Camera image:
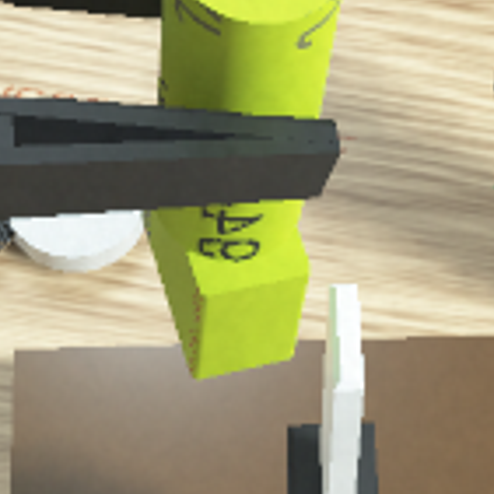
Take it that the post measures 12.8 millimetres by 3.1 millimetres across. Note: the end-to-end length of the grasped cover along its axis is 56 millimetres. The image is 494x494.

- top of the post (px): (346, 332)
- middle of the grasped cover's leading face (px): (216, 284)
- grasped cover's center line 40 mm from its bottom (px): (244, 59)
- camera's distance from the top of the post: 21.4 cm
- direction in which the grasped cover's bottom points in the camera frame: [-0.11, 0.43, 0.90]
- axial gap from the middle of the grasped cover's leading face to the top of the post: 0.0021 m
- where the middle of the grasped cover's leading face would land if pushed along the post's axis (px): (216, 295)
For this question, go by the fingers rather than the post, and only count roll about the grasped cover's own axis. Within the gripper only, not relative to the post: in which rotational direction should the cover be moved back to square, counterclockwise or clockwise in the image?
Clockwise
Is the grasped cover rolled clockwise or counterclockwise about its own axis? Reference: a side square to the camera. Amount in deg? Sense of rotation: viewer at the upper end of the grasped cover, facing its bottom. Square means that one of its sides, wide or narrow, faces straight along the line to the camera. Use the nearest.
counterclockwise, 22°
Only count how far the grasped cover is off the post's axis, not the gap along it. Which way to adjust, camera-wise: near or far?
Near.
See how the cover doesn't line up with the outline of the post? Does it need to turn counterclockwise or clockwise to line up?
clockwise
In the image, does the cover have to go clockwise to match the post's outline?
Yes.
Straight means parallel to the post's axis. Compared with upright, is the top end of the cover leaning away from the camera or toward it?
toward
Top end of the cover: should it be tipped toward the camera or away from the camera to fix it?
away
